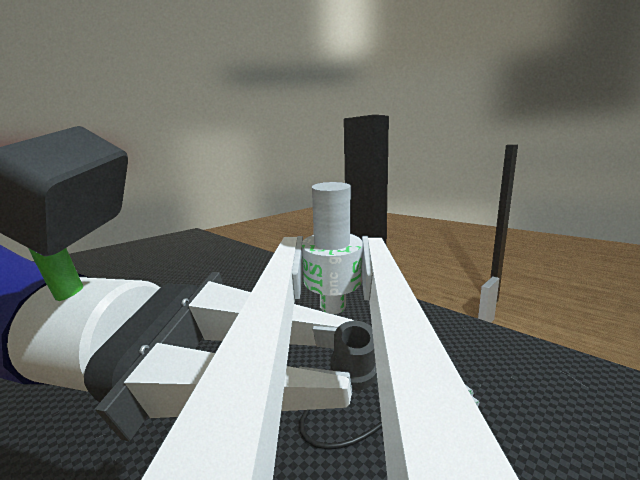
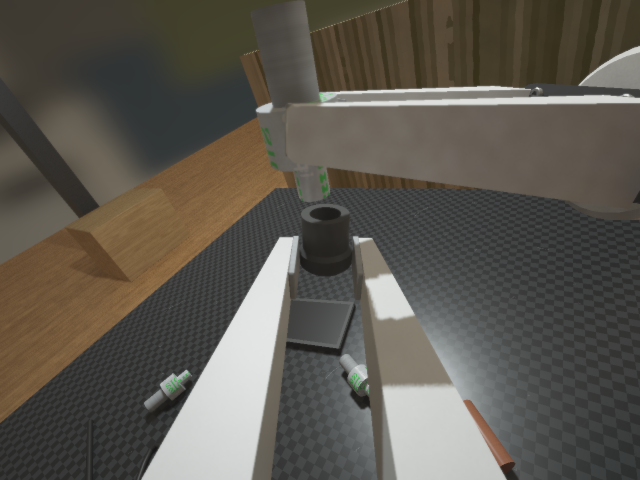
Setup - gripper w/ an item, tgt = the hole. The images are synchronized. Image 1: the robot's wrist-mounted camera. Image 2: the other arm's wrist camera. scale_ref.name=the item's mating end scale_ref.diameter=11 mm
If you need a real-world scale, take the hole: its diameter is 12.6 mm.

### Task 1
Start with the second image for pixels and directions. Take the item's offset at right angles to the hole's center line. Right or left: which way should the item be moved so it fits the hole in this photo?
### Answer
right
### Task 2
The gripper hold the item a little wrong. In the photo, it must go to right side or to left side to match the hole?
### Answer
Right side
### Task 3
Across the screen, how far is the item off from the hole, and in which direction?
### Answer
4 mm to the left
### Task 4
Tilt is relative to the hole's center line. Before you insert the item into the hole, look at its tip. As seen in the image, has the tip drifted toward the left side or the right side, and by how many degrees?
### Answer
The right side, 9 degrees
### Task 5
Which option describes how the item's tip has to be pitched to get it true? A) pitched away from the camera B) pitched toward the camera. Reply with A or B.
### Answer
B
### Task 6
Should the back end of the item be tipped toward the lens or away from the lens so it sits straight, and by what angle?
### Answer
Away from the lens, 3°
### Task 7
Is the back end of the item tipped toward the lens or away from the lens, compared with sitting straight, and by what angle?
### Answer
Toward the lens, 3°
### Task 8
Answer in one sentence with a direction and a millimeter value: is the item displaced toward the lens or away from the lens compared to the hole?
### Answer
It is displaced 11 mm toward the lens.
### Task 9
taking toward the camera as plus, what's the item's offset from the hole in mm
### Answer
+11 mm
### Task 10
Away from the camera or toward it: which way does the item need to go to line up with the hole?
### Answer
away
